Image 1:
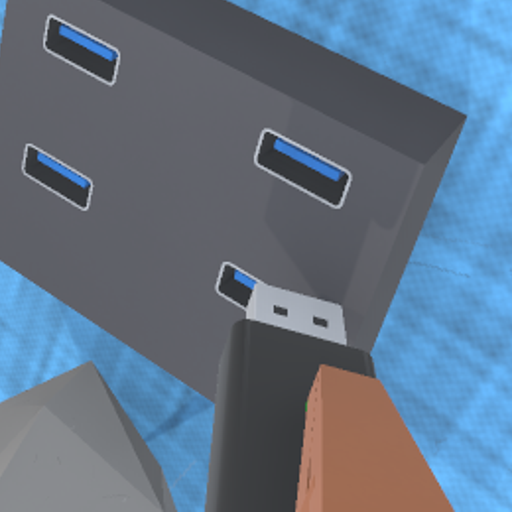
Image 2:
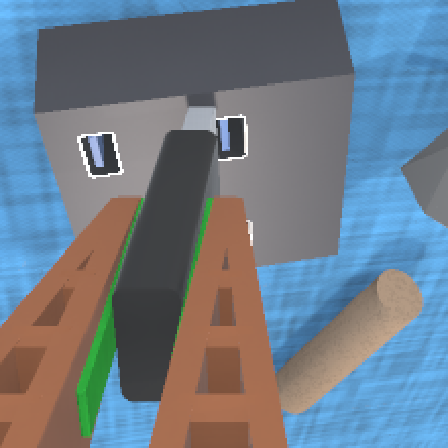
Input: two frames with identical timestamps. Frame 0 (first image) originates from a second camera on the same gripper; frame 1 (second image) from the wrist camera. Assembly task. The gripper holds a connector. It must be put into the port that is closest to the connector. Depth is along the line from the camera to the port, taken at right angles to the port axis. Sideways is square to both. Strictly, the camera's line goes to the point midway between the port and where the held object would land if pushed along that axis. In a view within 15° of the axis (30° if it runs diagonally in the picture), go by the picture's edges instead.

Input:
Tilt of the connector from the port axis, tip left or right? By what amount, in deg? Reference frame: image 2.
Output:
Right, 10 deg
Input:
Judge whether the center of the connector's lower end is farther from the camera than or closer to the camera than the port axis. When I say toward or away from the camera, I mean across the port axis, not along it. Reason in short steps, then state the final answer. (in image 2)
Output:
Image 2: tip at (203, 137), port at (230, 138)
Image 1: tip at (294, 307), port at (258, 299)
Let g be the gap along the axis, d the offset away from image 2's camera, and s the offset to the right in image 2
s ≈ -4.5 mm
In image 2 it looks -0.8 mm out along the axis: 0.84 g + 0.54 d + 0.01 s = -0.8
In image 1 it looks 4.1 mm across the axis (right is positive): -0.94 d + 0.35 s = 4.1
Solving: g = 3.0 mm, d = -6.0 mm
Answer: Closer
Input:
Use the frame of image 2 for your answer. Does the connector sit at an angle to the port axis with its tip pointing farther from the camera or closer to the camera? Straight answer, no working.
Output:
Farther
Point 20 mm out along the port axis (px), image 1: (177, 382)
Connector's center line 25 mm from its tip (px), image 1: (299, 435)
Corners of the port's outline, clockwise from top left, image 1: (225, 262), (302, 308), (292, 336), (217, 290)
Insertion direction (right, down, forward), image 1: [0.46, -0.26, 0.85]
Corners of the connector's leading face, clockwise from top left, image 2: (188, 106), (215, 106), (218, 168), (192, 168)
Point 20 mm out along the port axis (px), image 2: (243, 242)
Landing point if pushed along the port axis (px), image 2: (202, 122)
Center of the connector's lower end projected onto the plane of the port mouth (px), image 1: (304, 295)
